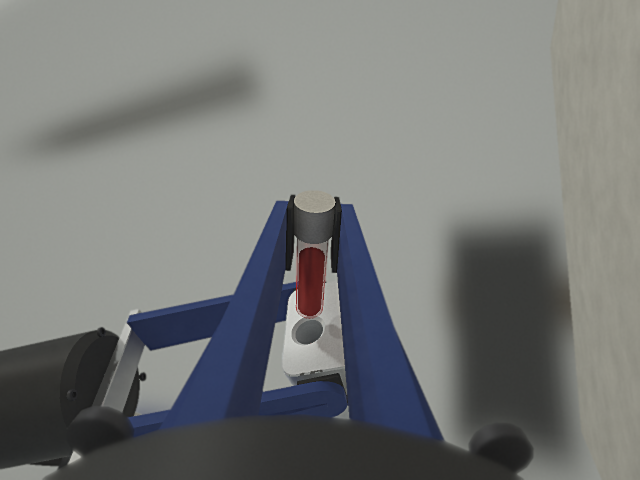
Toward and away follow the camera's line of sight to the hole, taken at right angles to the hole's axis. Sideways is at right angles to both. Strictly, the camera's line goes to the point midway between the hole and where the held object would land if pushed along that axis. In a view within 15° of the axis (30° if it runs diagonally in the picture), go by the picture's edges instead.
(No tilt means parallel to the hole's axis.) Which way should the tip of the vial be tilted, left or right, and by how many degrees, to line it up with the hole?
Right, 19 degrees
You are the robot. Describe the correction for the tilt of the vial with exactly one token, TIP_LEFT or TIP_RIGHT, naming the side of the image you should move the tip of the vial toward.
TIP_RIGHT
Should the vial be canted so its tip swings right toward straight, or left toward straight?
Right
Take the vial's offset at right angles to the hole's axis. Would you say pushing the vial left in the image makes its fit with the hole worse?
No
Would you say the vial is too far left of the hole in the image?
No
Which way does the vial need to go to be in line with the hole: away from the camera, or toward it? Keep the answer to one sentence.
It needs to go toward the camera.
